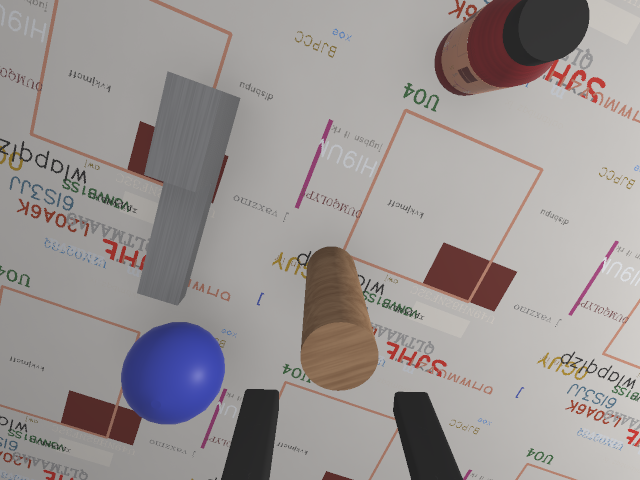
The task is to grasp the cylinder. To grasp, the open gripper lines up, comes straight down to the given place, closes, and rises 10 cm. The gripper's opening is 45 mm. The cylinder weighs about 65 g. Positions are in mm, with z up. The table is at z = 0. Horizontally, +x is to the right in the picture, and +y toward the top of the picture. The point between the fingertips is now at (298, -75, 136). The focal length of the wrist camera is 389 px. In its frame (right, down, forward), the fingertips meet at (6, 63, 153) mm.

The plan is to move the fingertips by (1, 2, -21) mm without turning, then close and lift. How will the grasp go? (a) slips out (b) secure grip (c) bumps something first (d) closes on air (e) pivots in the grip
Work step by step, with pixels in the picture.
Open fingertips: (286, 364) and (388, 366)
Their height above the table: 115 mm
Way in: clear.
Between the pads: nothing. They close 3 mm short of it.
Answer: d

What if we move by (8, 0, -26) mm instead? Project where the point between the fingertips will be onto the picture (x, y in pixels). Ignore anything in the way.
(351, 362)

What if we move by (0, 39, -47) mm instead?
(332, 267)

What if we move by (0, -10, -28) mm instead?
(333, 379)
